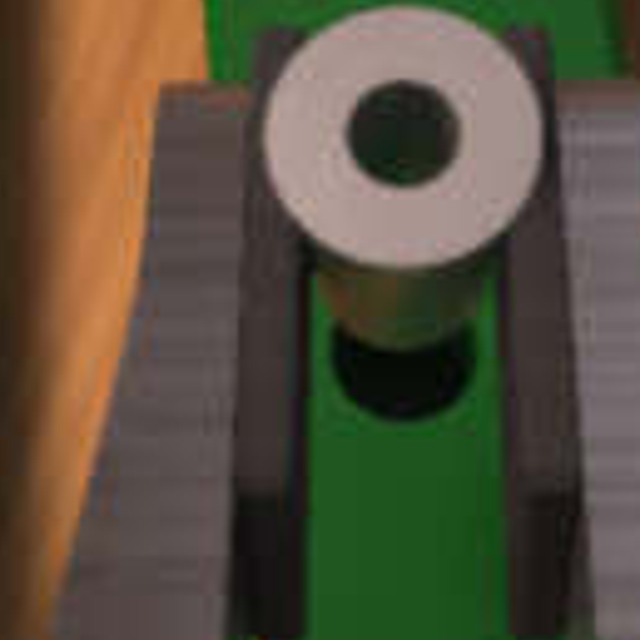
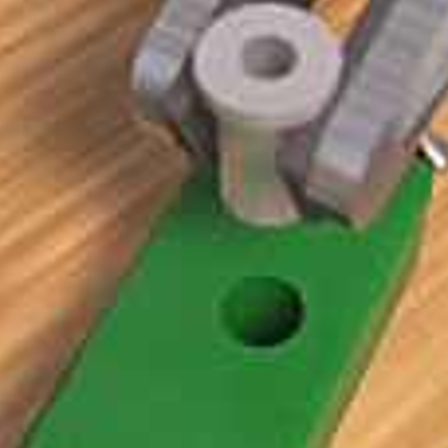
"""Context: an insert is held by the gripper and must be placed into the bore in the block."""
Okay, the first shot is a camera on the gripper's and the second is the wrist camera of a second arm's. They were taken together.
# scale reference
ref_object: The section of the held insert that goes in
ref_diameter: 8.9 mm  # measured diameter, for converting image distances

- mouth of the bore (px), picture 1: (404, 348)
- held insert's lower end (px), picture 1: (403, 263)
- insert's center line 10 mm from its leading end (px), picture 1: (403, 199)
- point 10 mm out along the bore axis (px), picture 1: (403, 303)
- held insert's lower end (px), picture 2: (269, 186)
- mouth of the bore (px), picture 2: (262, 310)
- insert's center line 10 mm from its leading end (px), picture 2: (268, 122)
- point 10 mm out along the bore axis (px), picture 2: (262, 263)
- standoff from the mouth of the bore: 22.0 mm
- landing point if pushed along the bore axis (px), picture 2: (268, 301)
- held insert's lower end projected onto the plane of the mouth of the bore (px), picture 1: (405, 369)

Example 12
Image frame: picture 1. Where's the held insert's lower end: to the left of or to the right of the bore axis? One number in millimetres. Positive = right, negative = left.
0.1

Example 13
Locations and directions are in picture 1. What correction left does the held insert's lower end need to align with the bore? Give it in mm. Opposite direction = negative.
0.1

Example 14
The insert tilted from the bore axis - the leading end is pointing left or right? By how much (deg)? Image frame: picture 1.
0°

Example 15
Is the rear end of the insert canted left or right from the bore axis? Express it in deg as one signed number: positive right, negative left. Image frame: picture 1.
0

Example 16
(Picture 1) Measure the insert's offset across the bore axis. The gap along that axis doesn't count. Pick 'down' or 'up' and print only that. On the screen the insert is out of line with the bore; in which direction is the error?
down

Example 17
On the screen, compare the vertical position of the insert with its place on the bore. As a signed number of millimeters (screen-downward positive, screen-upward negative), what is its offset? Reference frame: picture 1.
+1.3 mm
